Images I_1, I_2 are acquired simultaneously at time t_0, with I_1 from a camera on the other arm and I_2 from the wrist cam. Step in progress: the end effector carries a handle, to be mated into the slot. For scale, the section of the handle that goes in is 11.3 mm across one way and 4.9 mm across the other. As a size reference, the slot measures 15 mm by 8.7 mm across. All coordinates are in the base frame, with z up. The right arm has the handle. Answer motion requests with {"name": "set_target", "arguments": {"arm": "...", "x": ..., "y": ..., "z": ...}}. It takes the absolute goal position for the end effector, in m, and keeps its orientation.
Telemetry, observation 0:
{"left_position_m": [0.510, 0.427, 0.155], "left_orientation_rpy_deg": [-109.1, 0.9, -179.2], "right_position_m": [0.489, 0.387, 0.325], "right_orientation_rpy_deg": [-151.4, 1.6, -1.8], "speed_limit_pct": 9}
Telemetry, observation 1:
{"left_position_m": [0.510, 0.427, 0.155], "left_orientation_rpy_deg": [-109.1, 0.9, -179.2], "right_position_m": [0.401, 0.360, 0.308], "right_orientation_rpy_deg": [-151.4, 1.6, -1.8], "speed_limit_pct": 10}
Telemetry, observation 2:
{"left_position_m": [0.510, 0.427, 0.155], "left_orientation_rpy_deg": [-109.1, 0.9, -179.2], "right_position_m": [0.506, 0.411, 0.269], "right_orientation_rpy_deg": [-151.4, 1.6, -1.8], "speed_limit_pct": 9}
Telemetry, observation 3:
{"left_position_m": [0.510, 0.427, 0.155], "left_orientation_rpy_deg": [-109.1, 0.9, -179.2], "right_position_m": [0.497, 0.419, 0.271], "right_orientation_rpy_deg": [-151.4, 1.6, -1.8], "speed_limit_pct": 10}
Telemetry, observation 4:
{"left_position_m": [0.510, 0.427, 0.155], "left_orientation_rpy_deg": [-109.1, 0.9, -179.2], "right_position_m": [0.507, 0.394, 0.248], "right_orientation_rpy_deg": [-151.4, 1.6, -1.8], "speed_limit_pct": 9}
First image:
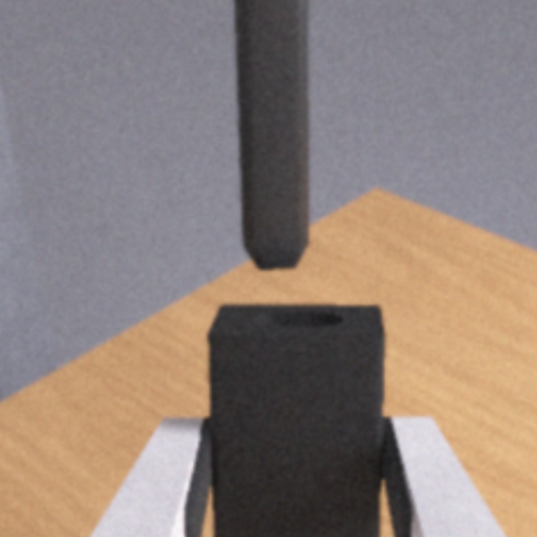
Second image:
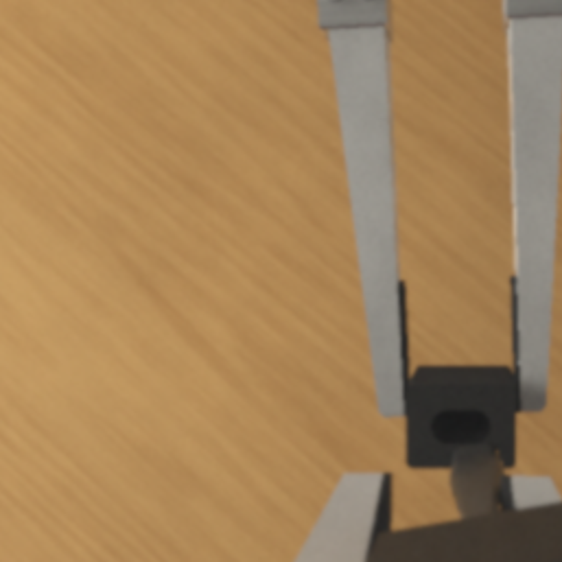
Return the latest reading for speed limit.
9%
